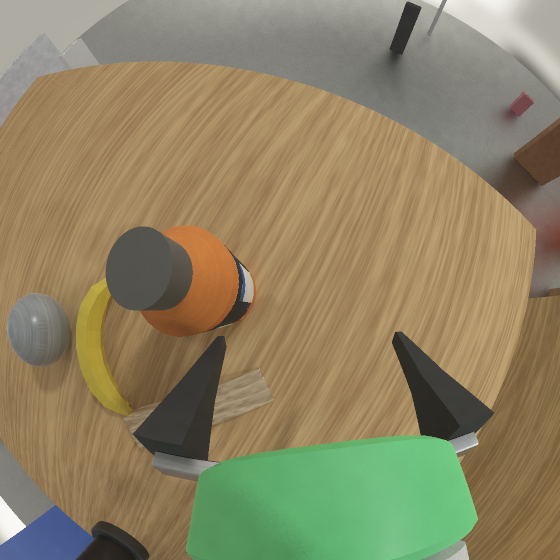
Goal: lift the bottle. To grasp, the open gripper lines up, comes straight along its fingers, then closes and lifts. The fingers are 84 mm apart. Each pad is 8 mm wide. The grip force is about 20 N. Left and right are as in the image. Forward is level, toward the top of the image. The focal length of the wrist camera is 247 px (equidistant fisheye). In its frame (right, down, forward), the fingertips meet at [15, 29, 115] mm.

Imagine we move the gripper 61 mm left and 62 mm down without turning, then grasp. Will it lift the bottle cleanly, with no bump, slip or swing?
No

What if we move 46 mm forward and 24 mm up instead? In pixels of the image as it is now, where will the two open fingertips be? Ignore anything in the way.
[213, 234] and [411, 234]

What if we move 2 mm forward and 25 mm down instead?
[235, 332] and [376, 329]

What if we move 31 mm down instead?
[237, 334] and [373, 331]

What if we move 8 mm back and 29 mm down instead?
[237, 347] and [373, 343]
